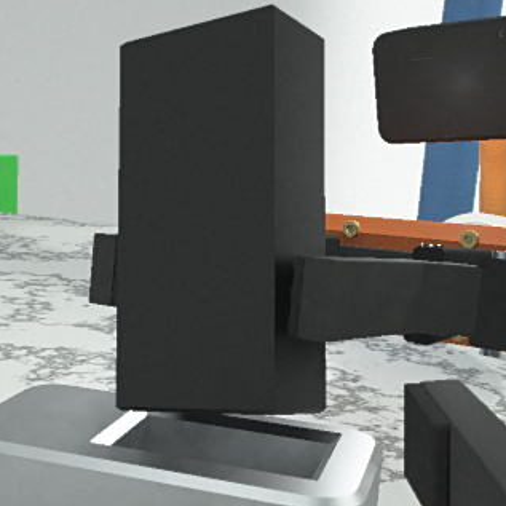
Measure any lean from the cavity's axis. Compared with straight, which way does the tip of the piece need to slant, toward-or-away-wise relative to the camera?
Away from the camera
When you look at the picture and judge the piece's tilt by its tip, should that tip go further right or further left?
The tip should go further left.
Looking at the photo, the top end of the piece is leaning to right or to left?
left
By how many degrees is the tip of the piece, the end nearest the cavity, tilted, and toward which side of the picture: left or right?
3.6° to the right
